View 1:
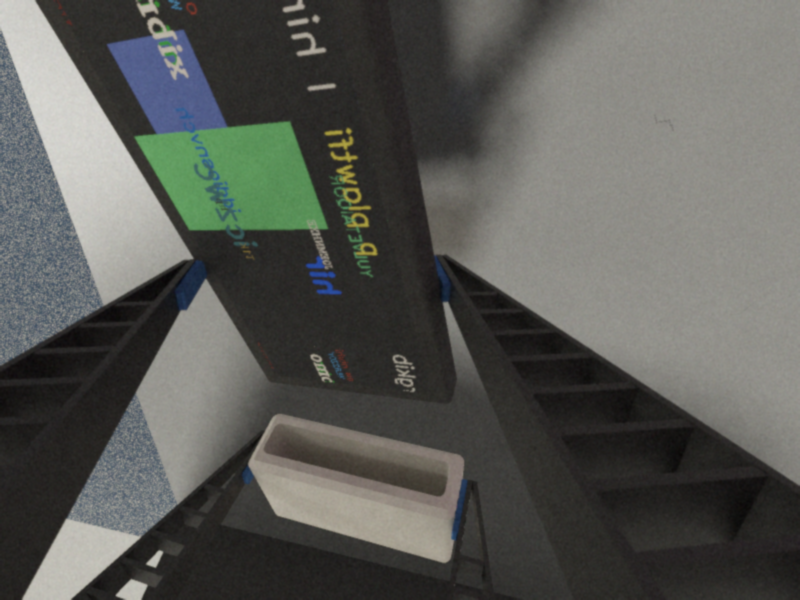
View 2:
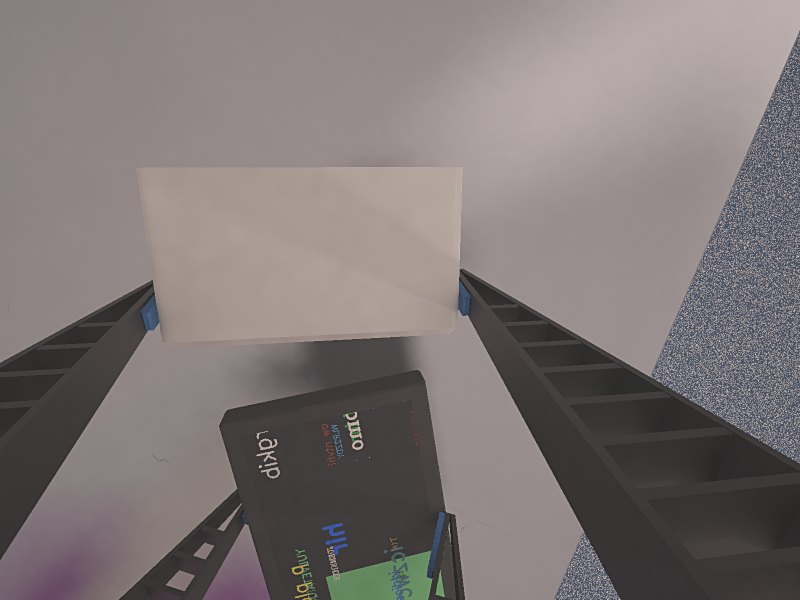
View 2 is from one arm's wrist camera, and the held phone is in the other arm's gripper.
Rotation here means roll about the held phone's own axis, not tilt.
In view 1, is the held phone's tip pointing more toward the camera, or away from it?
Away

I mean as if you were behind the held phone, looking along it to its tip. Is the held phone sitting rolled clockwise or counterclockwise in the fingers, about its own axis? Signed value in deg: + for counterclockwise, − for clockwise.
-23

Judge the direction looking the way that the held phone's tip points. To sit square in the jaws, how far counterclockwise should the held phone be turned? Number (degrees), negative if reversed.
23
